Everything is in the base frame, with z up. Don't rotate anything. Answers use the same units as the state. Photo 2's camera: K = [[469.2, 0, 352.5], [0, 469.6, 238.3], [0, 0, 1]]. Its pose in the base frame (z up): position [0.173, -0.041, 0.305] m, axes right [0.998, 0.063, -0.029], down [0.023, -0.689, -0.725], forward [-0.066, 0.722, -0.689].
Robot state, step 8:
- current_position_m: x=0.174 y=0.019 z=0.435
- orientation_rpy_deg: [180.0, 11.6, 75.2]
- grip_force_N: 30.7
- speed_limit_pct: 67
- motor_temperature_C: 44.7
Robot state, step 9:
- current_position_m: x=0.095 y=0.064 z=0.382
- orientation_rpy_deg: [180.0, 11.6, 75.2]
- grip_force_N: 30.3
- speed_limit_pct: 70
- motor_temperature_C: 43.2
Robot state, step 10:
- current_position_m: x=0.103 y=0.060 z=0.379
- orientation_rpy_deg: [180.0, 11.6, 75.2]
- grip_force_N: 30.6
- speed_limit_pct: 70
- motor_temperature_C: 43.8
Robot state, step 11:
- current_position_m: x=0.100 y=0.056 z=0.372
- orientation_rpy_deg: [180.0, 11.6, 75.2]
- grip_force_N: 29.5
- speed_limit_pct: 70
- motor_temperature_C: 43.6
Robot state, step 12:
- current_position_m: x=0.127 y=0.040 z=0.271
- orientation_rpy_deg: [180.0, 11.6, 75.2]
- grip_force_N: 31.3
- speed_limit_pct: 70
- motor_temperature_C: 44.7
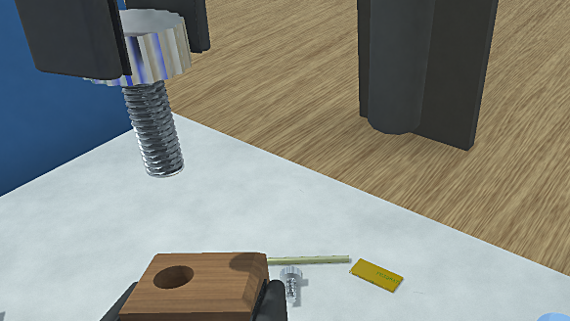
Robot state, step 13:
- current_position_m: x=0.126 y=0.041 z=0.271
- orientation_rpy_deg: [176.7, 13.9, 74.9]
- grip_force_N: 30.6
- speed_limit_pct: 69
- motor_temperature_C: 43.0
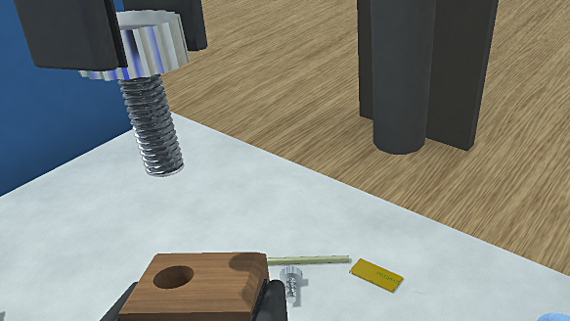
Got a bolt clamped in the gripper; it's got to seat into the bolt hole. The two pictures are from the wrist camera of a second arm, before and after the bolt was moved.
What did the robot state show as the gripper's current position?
x=0.126 y=0.041 z=0.271

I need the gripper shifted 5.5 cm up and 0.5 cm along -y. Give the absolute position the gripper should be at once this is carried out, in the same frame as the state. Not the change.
x=0.126 y=0.036 z=0.326

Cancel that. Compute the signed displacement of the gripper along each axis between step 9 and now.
x=0.031 y=-0.023 z=-0.111
